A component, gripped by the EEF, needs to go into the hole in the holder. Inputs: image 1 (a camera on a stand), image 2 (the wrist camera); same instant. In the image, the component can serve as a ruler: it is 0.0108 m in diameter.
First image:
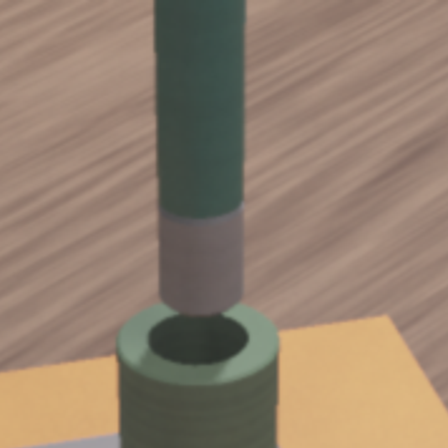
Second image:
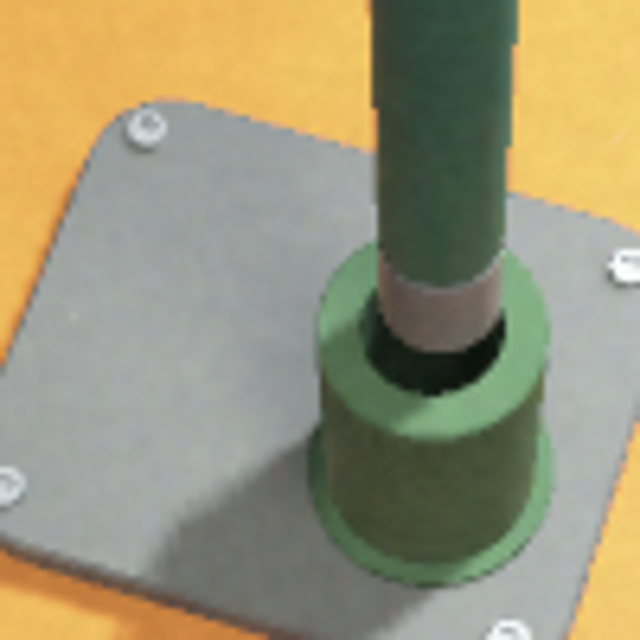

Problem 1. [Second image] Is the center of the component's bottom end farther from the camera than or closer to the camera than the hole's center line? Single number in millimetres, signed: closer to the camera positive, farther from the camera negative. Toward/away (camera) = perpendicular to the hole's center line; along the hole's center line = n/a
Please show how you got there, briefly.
The second image: lower end at (440,301), hole at (432,328)
The first image: lower end at (201,299), hole at (197,338)
Let g be the gap along the axis, d the offset away from the second image's camera, and s the offset to the right in the second image
s ≈ 0.7 mm
In the second image it looks 2.4 mm out along the axis: 0.42 g + 0.91 d = 2.4
In the first image it looks 4.9 mm out along the axis: 0.85 g + 0.45 d + 0.27 s = 4.9
Solving: g = 5.5 mm, d = 0.1 mm
=> -0.1
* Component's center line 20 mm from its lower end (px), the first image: (200,155)
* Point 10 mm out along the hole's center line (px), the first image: (197,269)
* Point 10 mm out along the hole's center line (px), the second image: (432,281)
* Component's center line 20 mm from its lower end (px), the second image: (441,198)
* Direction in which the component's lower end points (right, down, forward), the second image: [0.01, 0.35, 0.93]
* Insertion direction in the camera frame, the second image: [0.01, 0.36, 0.93]
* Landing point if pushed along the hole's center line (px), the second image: (439,327)
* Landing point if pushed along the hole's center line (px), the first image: (201,336)
